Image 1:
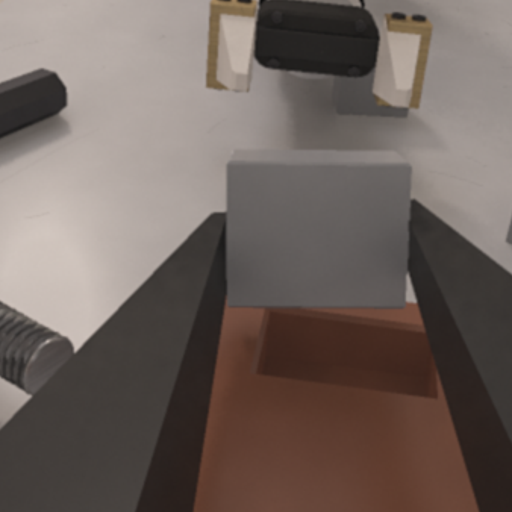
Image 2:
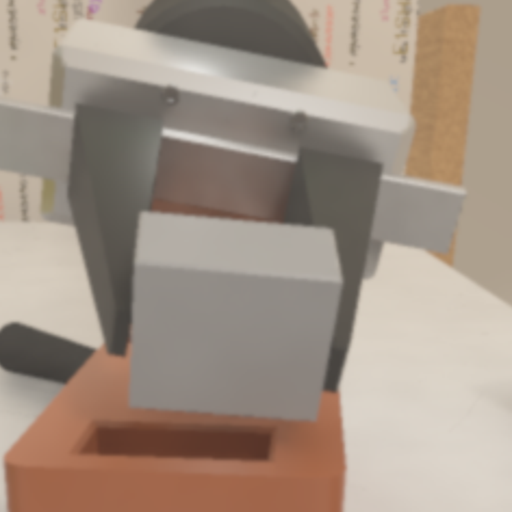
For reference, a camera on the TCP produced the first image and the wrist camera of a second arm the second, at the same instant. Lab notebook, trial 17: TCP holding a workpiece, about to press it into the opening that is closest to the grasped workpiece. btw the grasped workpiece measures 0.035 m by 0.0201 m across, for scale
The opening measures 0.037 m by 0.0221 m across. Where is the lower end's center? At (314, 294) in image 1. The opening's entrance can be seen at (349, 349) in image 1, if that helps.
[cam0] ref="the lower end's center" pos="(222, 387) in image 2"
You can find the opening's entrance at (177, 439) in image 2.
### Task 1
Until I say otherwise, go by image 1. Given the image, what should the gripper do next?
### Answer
Tilt the workpiece's back end 6° right and 18° closer to the camera, pivoting on its lower end. Roll it 6° clockwise, as seen from its back end. Move the workpiece 8.9 mm right and 1.8 mm closer to the camera. Then guide it straight in.

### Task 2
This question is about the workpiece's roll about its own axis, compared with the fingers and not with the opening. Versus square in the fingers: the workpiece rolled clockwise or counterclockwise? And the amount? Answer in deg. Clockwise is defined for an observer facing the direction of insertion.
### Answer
1° counterclockwise

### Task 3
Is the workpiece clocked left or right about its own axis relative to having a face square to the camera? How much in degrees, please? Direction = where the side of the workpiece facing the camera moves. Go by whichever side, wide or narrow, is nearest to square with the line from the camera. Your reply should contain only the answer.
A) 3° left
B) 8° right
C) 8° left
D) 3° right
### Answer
D

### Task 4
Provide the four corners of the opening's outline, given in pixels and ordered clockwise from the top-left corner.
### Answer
(270, 307), (434, 329), (439, 395), (255, 370)

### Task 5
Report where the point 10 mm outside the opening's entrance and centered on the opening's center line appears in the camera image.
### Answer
(355, 310)

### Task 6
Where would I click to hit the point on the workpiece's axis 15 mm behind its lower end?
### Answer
(315, 223)

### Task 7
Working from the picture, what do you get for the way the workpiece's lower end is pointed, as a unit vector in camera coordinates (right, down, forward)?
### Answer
[-0.02, 0.97, 0.22]

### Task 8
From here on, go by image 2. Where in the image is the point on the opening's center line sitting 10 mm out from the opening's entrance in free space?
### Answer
(177, 390)

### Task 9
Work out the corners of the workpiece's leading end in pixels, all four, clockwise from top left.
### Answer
(136, 354), (306, 368), (312, 421), (131, 407)

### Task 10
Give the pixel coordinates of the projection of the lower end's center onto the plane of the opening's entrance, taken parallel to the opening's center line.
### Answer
(221, 444)

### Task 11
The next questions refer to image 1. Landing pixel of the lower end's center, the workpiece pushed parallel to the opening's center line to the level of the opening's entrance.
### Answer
(309, 337)
